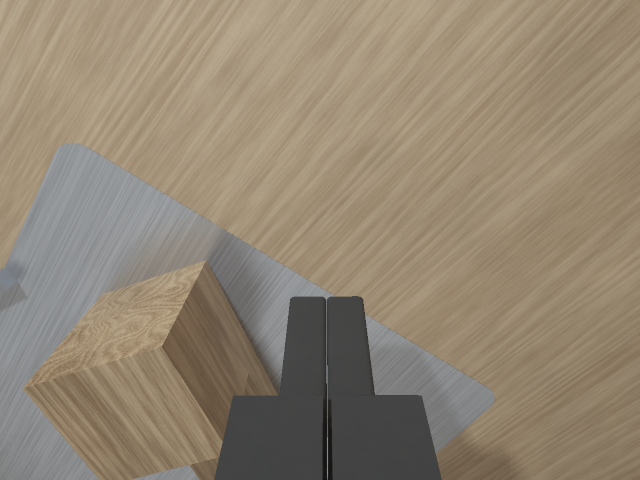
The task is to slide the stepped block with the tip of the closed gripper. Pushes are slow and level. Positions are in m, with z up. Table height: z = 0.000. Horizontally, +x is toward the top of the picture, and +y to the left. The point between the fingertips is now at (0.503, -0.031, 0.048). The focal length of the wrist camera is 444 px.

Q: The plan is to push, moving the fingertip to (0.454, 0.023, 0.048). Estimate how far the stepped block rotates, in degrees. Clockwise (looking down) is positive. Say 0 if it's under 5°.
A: 0

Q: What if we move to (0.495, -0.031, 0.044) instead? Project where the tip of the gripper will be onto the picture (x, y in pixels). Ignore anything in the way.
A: (326, 322)

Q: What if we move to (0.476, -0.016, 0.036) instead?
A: (288, 347)

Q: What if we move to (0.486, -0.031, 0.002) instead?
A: (326, 285)
